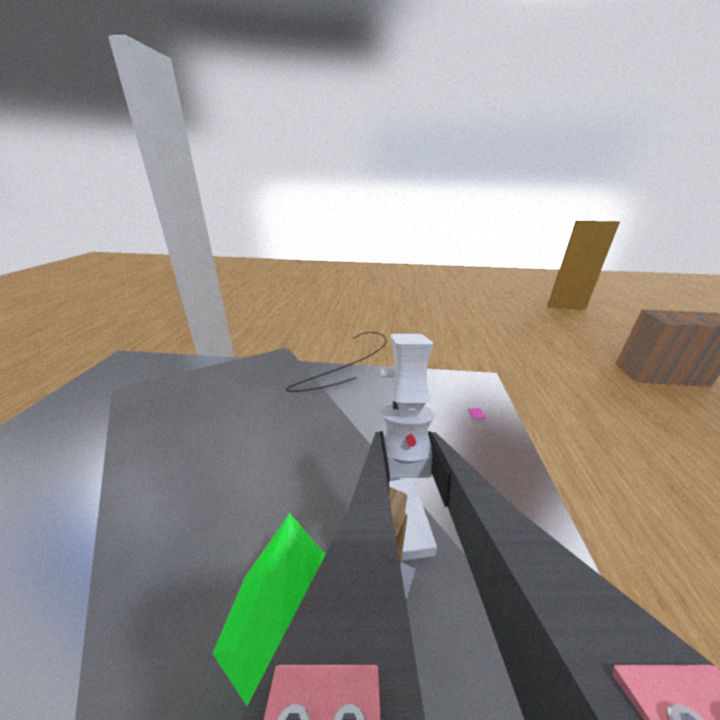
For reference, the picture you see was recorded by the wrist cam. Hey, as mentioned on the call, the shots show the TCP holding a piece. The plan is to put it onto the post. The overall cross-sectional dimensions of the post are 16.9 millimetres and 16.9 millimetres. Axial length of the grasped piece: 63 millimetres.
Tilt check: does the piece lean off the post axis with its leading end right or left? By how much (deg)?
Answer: right, 4 degrees

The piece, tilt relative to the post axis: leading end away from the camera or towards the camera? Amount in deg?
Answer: towards, 17 degrees

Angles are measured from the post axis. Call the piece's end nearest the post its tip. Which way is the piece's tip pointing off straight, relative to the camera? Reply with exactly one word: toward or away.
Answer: toward

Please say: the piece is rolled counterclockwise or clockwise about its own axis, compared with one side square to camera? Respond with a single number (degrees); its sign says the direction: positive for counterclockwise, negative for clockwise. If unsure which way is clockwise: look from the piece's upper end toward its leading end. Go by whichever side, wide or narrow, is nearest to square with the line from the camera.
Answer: 9

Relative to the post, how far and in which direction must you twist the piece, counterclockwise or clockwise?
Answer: Twist it 26° clockwise.

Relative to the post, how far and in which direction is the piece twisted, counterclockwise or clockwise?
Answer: It's twisted 26° counterclockwise.

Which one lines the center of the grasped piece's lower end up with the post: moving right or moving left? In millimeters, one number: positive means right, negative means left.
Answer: -6.8

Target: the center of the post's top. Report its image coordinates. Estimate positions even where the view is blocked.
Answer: (388, 499)

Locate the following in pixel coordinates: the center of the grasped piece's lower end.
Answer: (405, 465)

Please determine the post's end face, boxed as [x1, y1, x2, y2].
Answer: [370, 483, 406, 516]

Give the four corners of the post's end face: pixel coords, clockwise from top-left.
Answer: (381, 483), (406, 493), (397, 516), (370, 504)

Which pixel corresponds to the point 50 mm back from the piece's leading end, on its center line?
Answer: (409, 367)

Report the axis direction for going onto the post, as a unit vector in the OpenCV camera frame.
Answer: [-0.01, 0.86, 0.50]

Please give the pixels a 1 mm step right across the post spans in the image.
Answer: 1.9

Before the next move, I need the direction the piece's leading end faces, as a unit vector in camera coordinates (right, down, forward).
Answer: [0.00, 0.98, 0.22]

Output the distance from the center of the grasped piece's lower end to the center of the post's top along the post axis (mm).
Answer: 26.7 mm

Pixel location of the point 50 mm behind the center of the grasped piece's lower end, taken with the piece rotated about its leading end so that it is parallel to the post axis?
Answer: (416, 381)

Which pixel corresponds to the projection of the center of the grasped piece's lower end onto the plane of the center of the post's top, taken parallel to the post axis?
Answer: (401, 500)
